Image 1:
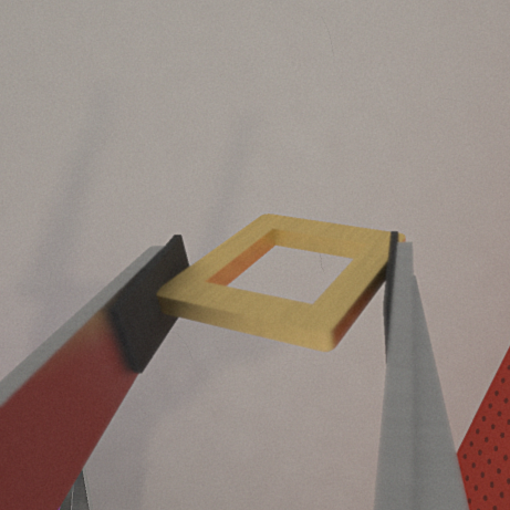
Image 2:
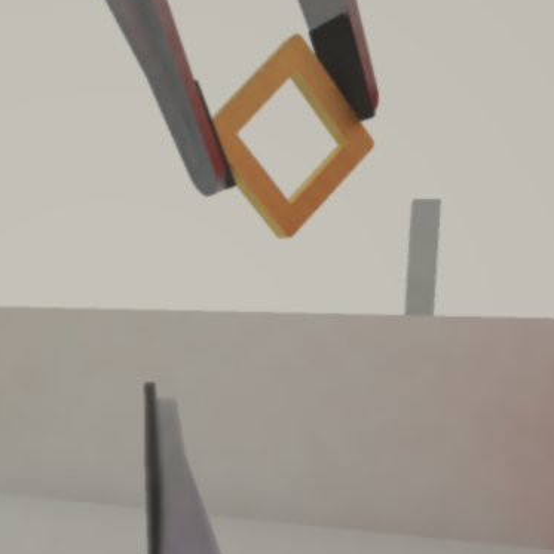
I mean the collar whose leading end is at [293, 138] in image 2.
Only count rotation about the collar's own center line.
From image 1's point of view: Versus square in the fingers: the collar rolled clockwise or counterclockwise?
clockwise
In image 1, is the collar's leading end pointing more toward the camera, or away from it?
away
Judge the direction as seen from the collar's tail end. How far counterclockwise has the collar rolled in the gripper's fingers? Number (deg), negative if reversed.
-19
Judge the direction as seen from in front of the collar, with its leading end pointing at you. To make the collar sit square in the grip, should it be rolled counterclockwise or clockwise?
clockwise
